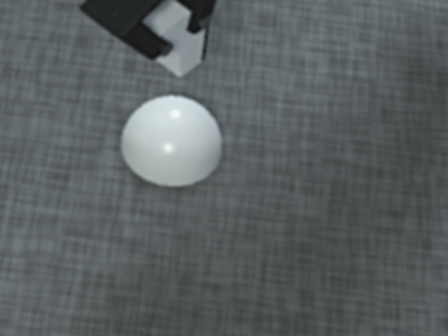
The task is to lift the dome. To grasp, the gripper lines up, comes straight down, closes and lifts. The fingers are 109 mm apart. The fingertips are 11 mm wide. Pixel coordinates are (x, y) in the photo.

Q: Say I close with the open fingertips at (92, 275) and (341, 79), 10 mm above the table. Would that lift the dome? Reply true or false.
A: false
